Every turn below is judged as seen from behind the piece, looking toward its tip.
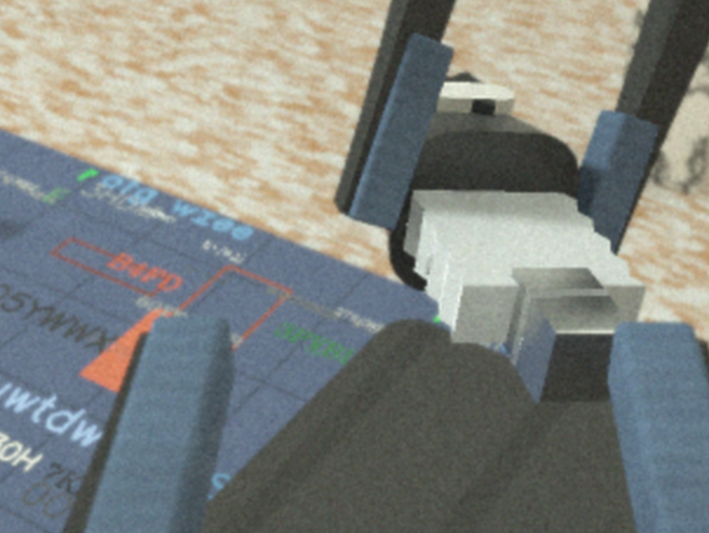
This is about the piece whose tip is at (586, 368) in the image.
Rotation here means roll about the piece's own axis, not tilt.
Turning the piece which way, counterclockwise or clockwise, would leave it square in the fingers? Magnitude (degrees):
17° counterclockwise
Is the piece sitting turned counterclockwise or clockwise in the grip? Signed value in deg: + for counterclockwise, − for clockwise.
-17
